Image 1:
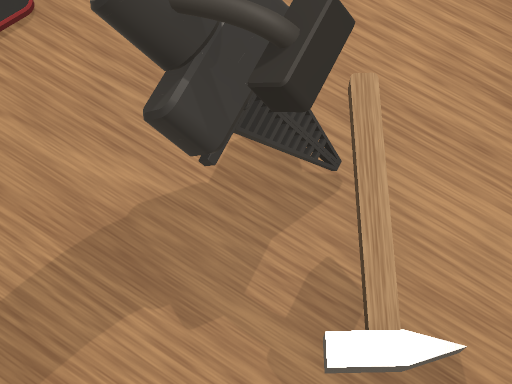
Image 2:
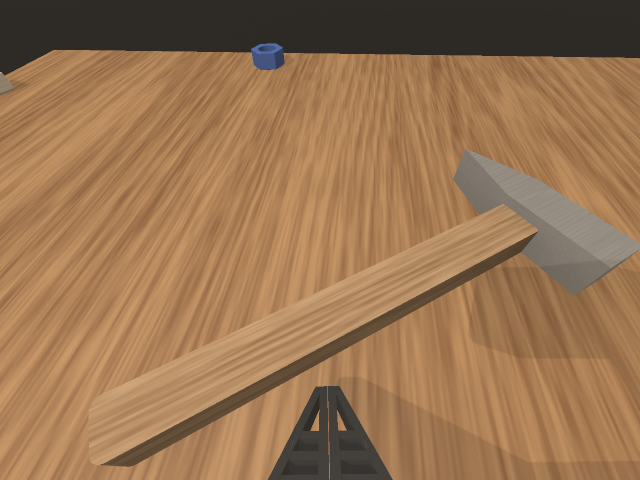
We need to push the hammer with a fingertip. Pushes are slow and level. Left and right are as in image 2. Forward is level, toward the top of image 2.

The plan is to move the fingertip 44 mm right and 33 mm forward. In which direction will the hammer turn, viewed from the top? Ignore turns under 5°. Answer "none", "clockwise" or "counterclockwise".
none

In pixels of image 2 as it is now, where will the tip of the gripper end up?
(441, 295)
